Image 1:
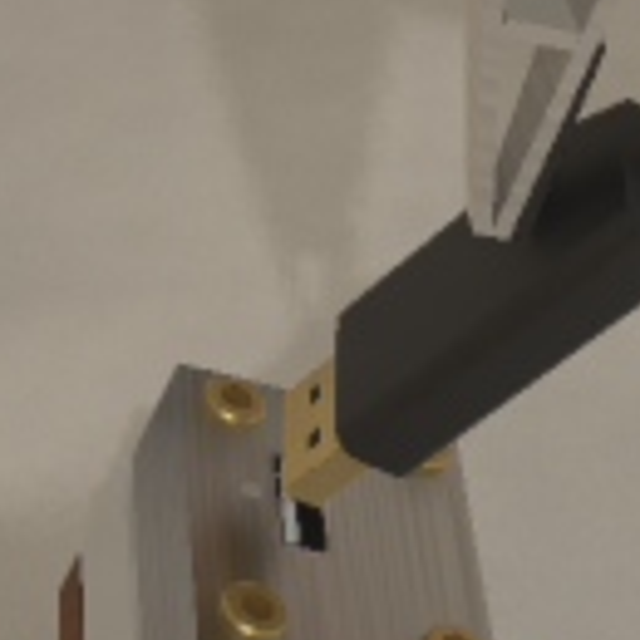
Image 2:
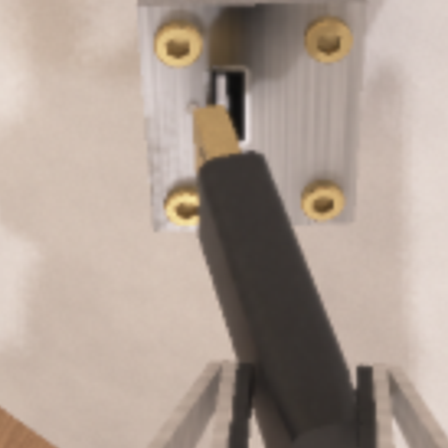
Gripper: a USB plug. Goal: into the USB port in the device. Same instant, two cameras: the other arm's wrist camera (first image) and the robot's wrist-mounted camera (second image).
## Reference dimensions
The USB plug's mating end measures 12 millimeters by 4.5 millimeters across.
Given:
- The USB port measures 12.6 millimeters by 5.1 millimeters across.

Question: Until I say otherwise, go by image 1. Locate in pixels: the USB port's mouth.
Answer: (299, 503)
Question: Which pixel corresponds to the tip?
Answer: (299, 451)
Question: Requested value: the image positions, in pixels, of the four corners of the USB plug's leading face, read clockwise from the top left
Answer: (282, 394), (318, 409), (317, 509), (279, 494)
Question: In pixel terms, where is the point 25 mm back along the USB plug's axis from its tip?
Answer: (456, 328)
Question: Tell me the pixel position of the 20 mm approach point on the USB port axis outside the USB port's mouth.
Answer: (378, 366)
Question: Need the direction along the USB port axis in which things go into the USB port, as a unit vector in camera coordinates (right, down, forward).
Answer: [-0.47, 0.66, 0.59]
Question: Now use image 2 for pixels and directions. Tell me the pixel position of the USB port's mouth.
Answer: (228, 107)
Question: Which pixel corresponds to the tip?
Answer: (208, 136)
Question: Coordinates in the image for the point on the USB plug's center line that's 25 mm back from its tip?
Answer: (256, 270)
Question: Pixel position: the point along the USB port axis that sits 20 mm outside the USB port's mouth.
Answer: (233, 186)
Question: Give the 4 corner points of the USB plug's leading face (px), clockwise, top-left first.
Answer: (192, 108), (224, 102), (223, 162), (193, 167)
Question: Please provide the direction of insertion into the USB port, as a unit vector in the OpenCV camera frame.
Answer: [-0.10, -0.56, 0.82]
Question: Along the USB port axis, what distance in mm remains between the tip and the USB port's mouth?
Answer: 7.2 mm
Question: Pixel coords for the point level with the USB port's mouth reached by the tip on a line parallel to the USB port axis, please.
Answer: (207, 109)
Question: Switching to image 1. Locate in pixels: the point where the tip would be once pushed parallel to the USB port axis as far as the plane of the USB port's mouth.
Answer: (272, 499)
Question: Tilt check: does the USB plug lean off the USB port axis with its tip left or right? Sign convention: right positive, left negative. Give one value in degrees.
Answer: -16
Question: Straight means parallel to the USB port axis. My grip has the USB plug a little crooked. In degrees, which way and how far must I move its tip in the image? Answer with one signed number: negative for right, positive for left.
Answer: -16°
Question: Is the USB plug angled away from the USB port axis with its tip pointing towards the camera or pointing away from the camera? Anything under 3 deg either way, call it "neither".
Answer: Away
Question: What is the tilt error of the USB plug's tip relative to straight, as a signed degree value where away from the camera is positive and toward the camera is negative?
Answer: +5°
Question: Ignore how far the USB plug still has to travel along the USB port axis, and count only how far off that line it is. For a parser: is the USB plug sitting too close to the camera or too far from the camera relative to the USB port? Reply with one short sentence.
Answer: It is too close to the camera.
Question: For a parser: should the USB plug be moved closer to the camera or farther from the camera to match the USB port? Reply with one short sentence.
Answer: It should be moved farther from the camera.
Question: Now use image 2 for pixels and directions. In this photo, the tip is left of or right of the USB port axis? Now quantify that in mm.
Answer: 3.1 mm left
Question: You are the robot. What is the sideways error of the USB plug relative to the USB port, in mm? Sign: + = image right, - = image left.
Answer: -3.1 mm
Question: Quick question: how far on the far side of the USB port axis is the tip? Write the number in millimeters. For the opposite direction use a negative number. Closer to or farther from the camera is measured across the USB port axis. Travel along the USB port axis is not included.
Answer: 0.2
